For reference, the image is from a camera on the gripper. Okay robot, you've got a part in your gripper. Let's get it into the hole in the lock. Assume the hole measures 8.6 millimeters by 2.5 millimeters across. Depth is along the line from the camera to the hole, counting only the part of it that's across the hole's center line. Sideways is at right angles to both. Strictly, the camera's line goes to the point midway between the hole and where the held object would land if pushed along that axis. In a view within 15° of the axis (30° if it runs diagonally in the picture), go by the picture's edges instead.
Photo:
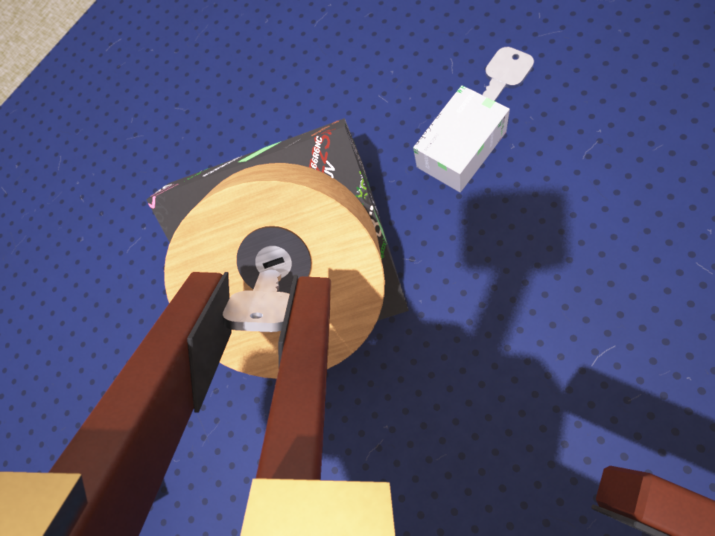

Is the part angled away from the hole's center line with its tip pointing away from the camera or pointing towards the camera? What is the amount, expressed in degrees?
0 degrees
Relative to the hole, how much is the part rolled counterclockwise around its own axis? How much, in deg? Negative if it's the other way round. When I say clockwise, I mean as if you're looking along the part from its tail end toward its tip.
-23
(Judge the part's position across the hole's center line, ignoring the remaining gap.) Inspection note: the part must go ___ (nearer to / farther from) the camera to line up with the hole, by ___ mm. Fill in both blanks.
Nearer to, 0.8 mm
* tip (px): (272, 272)
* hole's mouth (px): (273, 262)
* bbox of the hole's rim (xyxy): [262, 256, 284, 268]
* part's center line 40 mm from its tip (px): (254, 326)
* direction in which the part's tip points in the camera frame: [-0.02, -0.40, 0.91]
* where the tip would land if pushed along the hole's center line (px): (274, 265)
